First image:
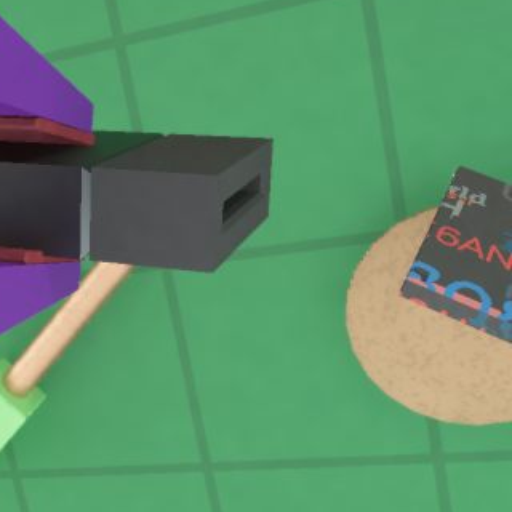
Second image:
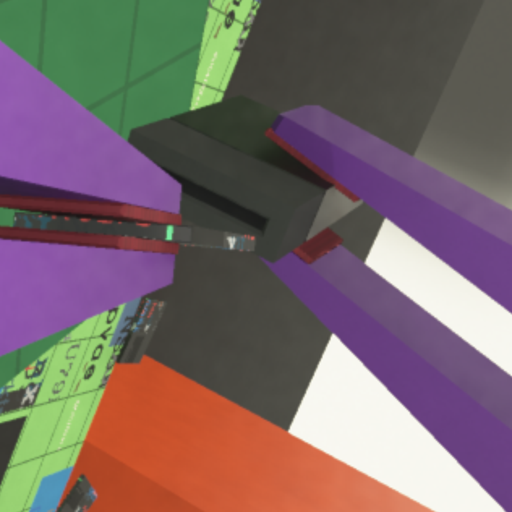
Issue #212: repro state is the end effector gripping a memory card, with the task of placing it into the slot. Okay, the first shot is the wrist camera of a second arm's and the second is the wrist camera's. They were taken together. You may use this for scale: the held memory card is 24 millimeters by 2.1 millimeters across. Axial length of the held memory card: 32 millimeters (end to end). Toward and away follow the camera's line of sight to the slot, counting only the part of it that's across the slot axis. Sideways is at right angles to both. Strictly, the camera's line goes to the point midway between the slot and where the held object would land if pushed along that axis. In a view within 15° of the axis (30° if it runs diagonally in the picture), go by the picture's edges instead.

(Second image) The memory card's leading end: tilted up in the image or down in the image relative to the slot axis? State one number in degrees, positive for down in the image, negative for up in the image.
11
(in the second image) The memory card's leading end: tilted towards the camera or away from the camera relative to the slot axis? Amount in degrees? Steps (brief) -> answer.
Leading end at (177, 237)
30 mm back along its center line: (105, 227)
If it were straight, that would be at (72, 292)
The difference has a component of 51.2 px towards the camera
At about 6.39 px/mm, that's 51.2 / 6.39 = 8.0 mm
Its tail end leans asin(8.0 / 30) = 15° that way, so its leading end points away from the camera
Answer: away, 15°
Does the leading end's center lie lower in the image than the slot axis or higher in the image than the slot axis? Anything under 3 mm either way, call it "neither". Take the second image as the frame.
lower
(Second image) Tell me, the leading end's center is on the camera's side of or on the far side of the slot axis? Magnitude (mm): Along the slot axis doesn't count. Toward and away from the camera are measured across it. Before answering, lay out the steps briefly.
The second image: leading end at (177, 237), slot at (200, 194)
The first image: leading end at (430, 225), slot at (246, 198)
Let g be the gap along the axis, d the offset away from the second image's camera, and s the offset downward in the second image
s ≈ 4.5 mm
In the second image it looks 5.8 mm out along the axis: 0.48 g + 0.88 d - 0.02 s = 5.8
In the first image it looks 19.0 mm out along the axis: 0.98 g + 0.09 d - 0.16 s = 19.0
Solving: g = 20.5 mm, d = -4.5 mm
Answer: camera's side, 4.5 mm
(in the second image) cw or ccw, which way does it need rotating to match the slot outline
cw
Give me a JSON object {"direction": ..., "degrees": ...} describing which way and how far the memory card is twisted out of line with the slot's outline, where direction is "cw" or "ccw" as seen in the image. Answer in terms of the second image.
{"direction": "ccw", "degrees": 21}
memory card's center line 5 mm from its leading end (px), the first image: (478, 244)
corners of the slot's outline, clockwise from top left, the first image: (224, 206), (265, 173), (264, 191), (223, 228)
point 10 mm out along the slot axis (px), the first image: (334, 204)
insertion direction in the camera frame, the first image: [-0.91, -0.10, 0.41]
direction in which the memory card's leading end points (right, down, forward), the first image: [-0.85, -0.42, 0.33]
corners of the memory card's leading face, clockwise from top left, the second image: (105, 224), (255, 237), (254, 251), (103, 238)
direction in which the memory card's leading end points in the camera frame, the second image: [0.41, 0.00, 0.91]
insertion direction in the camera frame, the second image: [0.54, -0.27, 0.79]
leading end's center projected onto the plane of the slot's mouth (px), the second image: (232, 208)
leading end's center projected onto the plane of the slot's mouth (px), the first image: (235, 210)
